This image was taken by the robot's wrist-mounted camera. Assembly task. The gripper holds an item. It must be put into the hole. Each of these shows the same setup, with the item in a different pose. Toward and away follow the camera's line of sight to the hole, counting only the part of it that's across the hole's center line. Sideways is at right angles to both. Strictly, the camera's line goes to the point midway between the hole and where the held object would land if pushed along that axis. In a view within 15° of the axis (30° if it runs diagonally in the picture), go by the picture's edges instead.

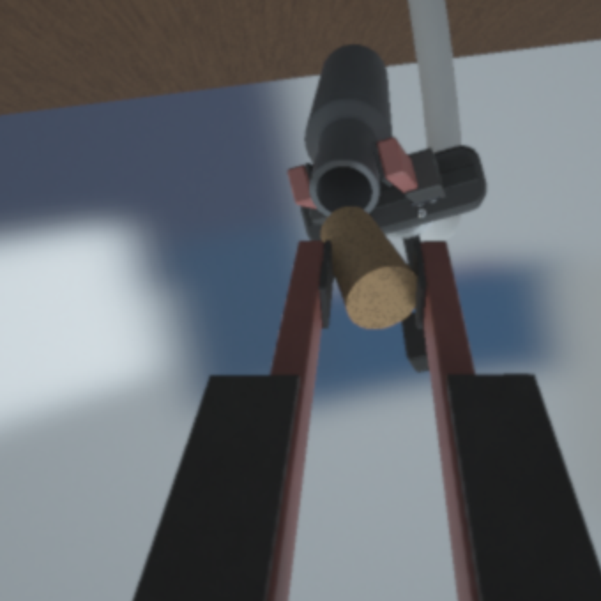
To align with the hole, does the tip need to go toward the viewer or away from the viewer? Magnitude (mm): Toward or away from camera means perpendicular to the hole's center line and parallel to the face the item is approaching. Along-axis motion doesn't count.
1.5 mm toward
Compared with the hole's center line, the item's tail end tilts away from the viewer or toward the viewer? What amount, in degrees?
4 deg toward
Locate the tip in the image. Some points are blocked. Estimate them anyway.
(347, 230)
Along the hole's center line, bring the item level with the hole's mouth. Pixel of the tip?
(350, 196)

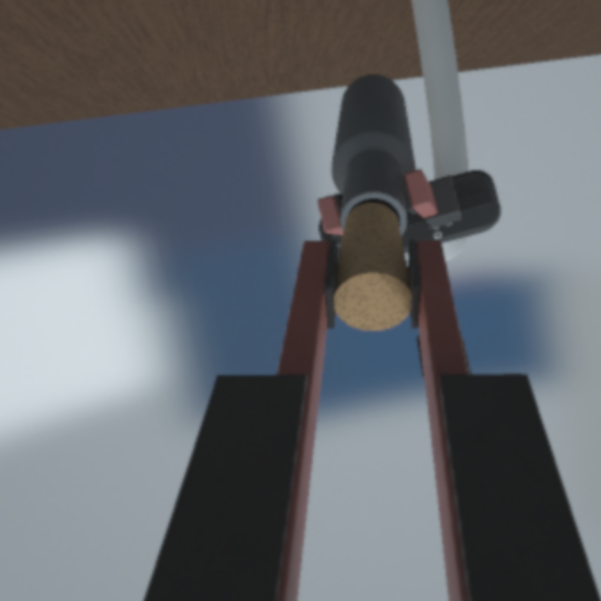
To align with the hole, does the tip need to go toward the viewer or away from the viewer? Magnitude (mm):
11.9 mm away
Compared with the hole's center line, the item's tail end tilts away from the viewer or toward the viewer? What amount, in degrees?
2 deg away
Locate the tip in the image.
(371, 226)
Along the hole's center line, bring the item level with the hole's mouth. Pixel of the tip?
(371, 194)

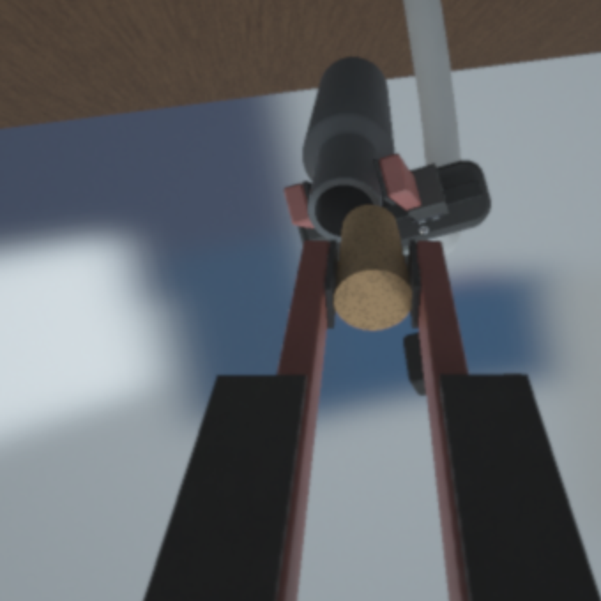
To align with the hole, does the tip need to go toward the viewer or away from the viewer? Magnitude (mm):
1.5 mm toward
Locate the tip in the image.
(369, 228)
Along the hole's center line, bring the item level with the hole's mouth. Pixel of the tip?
(369, 216)

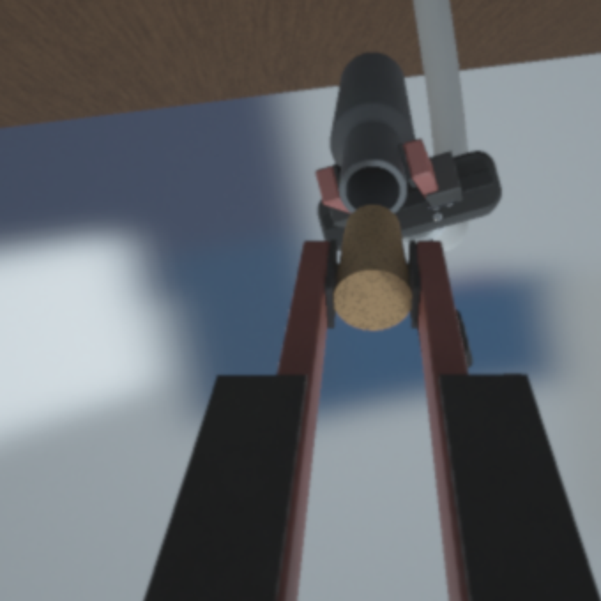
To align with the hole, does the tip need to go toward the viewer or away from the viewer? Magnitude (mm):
0.0 mm
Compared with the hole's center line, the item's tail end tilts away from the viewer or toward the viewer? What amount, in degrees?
0 deg
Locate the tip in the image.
(372, 228)
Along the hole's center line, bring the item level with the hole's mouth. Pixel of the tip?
(372, 191)

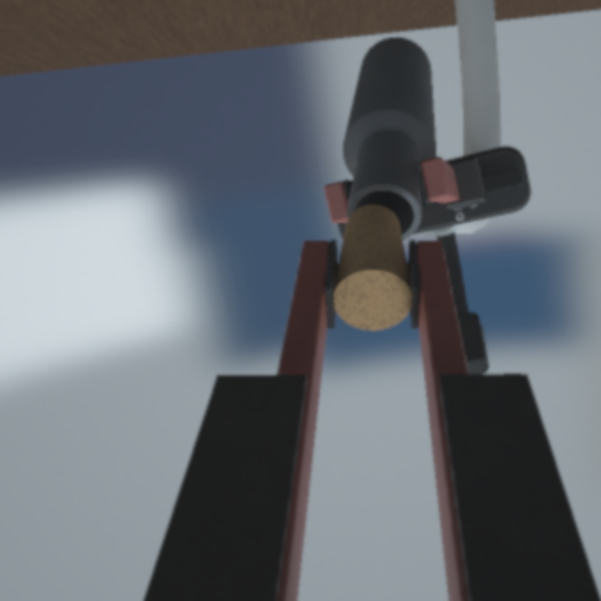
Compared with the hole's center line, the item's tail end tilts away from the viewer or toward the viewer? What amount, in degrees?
5 deg toward
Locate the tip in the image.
(372, 228)
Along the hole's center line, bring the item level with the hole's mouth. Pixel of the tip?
(374, 215)

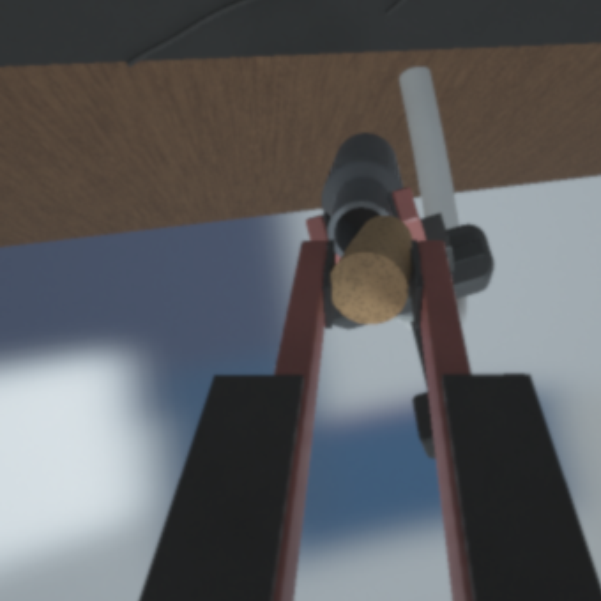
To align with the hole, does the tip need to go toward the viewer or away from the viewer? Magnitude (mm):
4.5 mm away
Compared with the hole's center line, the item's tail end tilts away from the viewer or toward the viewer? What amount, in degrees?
1 deg away
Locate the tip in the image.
(385, 241)
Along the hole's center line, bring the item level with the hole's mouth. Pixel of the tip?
(384, 222)

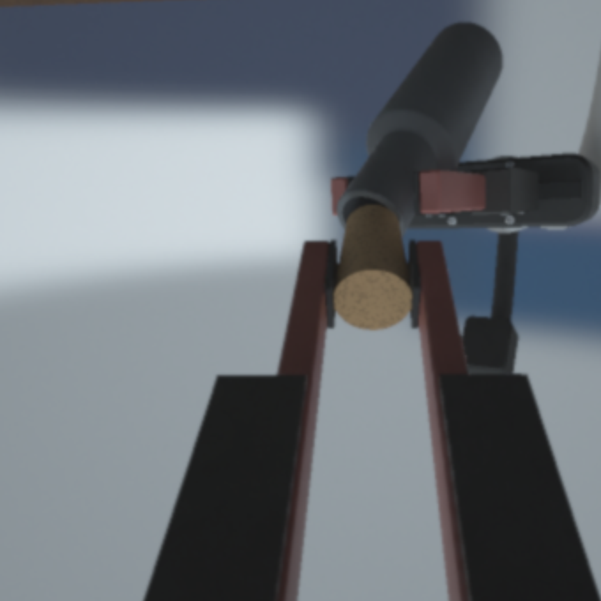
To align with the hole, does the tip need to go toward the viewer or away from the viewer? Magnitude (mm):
4.1 mm away
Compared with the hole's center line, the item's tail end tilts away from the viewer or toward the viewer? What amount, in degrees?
19 deg toward
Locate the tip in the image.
(372, 228)
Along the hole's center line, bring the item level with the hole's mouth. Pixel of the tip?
(379, 217)

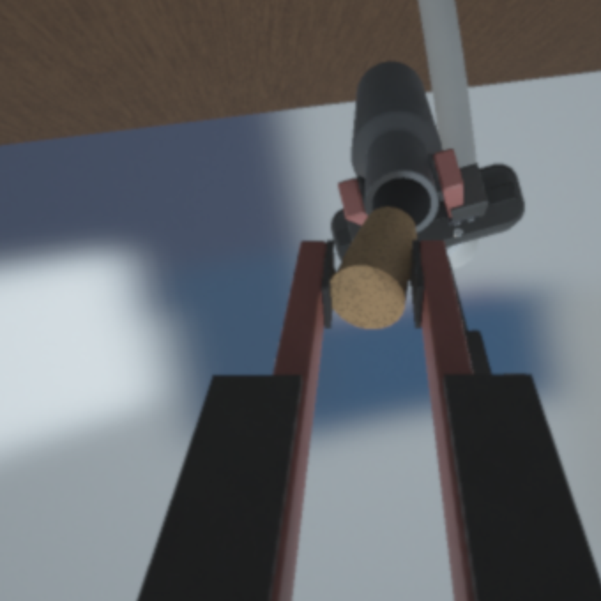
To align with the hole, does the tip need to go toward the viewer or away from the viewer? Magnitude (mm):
3.8 mm toward
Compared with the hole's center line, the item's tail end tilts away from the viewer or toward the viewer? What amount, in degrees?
2 deg toward
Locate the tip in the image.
(389, 231)
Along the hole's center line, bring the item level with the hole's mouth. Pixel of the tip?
(388, 215)
